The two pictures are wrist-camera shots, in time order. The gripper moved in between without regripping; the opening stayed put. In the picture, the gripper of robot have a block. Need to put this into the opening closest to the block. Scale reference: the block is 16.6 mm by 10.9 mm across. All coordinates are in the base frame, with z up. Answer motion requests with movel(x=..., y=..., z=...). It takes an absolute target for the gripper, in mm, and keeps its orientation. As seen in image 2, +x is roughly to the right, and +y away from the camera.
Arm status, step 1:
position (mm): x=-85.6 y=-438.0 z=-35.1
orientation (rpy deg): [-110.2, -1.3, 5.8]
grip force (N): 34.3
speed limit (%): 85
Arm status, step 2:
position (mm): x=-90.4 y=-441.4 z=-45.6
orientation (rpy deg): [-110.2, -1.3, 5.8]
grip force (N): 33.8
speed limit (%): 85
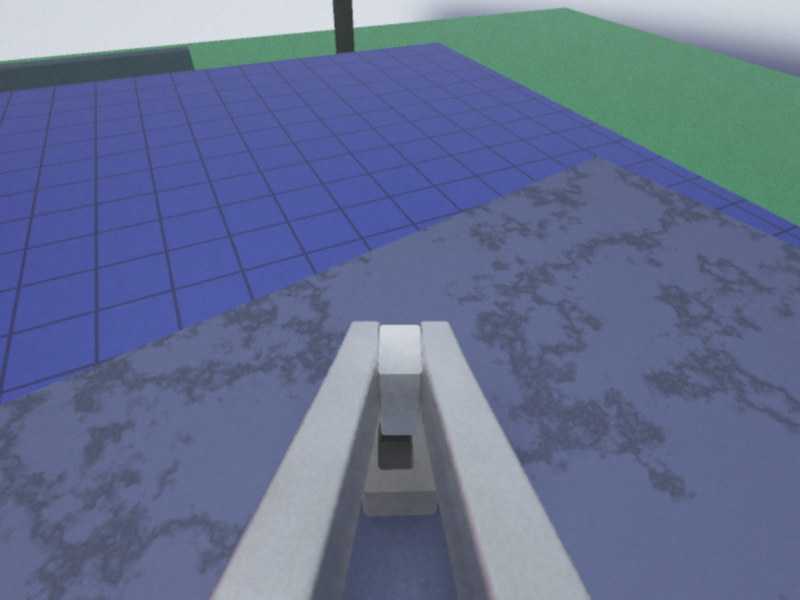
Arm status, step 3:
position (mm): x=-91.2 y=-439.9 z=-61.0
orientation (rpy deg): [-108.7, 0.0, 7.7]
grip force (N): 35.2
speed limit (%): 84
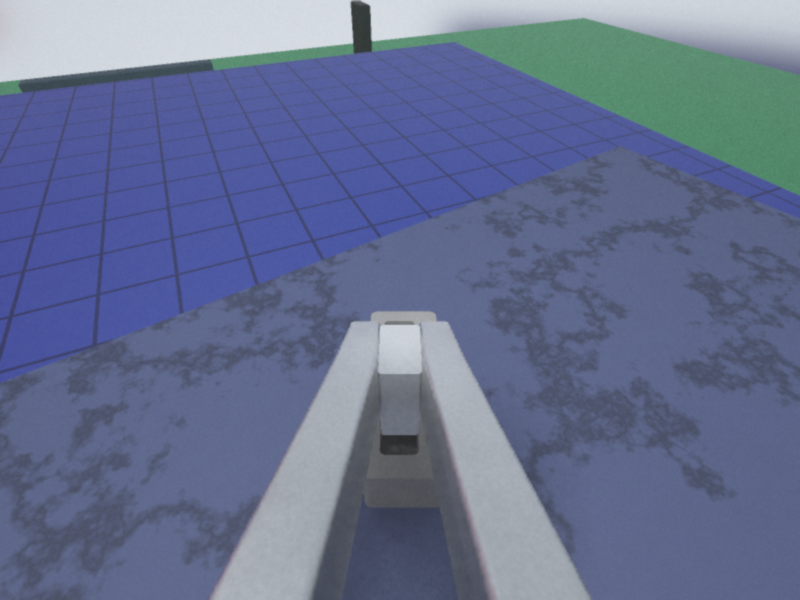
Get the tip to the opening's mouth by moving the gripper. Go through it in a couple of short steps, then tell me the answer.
Now at x=-91.2 y=-439.9 z=-61.0
Move by x=-0.2 y=-0.3 z=-10.1
x: -91.2 - 0.2 = -91.4
y: -439.9 - 0.3 = -440.2
z: -61.0 - 10.1 = -71.1
Final answer: movel(x=-91.4, y=-440.2, z=-71.1)
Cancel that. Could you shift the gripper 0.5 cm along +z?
movel(x=-91.2, y=-439.9, z=-56.0)
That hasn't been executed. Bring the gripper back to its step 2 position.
movel(x=-90.4, y=-441.4, z=-45.6)
